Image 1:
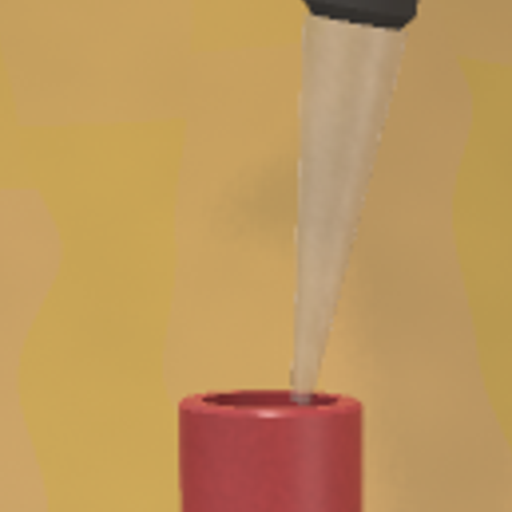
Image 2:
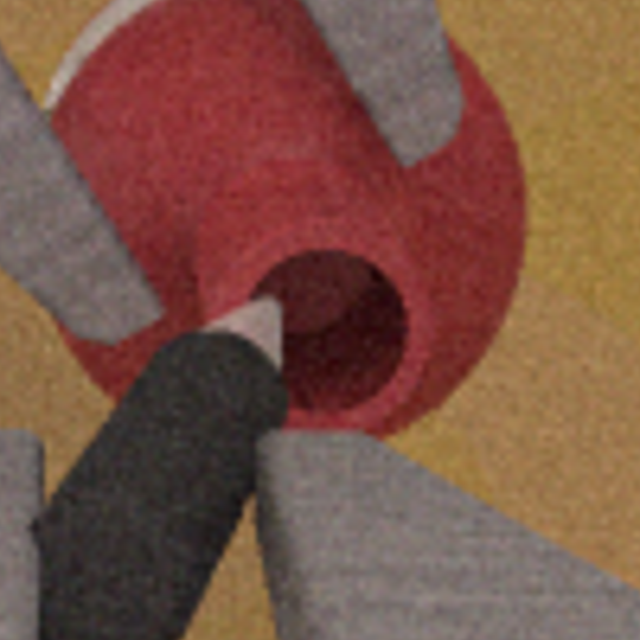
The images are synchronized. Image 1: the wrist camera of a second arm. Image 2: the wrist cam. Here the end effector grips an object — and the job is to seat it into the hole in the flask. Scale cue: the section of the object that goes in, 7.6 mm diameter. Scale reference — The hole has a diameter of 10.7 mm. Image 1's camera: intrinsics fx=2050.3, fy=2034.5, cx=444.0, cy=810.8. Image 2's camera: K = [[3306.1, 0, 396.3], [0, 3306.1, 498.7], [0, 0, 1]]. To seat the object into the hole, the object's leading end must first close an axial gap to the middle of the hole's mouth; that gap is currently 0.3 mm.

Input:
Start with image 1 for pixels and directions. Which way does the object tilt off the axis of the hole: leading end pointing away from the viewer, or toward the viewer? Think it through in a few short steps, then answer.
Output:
If it were straight, the object would be seen about 83° from end-on
It's seen about 79° from end-on
Its tail end leans 83 - 79 = 4° toward the viewer, so its leading end points away from the viewer
=> away
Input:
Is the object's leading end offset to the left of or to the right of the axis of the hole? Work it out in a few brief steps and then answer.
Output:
Leading end at [301, 401], hole at [271, 400]
Gap along the axis ≈ 0.3 mm
Pushed straight in, it lands at [301, 405]
Its miss has a component of 30.4 px to the right
Scale that way ≈ 12.98 px/mm
Offset = 30.4 / 12.98 = 2.3 mm
=> right
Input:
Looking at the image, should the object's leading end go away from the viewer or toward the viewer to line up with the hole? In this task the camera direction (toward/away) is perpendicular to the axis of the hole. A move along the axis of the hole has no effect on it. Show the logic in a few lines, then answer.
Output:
Leading end at [301, 401], hole at [271, 400]
Gap along the axis ≈ 0.3 mm
Pushed straight in, it lands at [301, 405]
Its miss has a component of 4.8 px toward the viewer
Scale that way ≈ 1.53 px/mm
Offset = 4.8 / 1.53 = 3.1 mm
=> away
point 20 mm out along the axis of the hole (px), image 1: [268, 131]
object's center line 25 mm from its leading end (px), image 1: [350, 61]
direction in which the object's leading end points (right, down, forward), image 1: [-0.17, 0.91, 0.37]
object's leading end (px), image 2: [268, 308]
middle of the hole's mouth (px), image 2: [324, 331]
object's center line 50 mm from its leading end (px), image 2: [157, 494]
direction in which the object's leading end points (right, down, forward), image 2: [0.07, -0.24, 0.97]
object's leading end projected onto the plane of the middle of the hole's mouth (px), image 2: [268, 307]
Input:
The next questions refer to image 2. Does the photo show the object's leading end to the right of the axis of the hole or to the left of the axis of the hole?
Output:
left
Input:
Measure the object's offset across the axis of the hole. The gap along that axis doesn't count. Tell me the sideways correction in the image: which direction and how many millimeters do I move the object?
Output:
Right, 3.6 mm
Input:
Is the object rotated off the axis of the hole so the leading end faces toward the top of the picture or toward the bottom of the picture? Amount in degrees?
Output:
0 degrees
